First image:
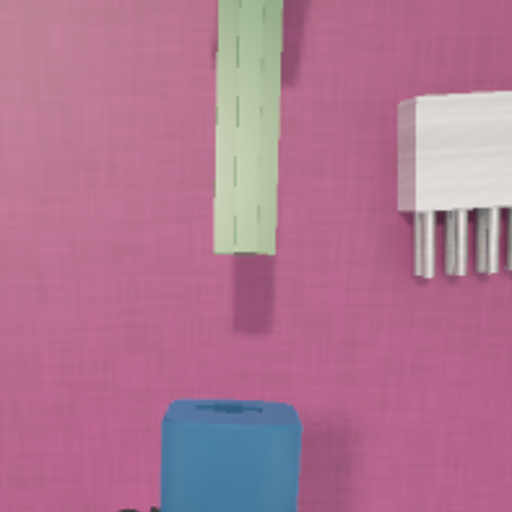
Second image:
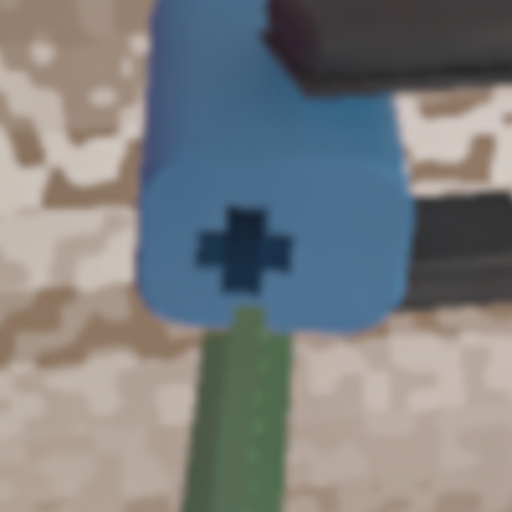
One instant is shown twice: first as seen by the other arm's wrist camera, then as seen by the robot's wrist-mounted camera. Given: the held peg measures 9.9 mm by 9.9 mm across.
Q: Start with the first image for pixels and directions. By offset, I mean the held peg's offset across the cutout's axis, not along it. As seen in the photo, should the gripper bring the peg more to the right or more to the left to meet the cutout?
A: It should bring it more to the left.

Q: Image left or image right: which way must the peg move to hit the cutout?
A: Image left

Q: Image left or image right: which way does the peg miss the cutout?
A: Image right

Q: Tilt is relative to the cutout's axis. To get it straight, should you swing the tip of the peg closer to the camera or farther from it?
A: farther

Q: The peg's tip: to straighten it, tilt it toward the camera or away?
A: Away, by 3°.

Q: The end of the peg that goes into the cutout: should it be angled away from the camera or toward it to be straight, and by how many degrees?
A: Away from the camera, 3°
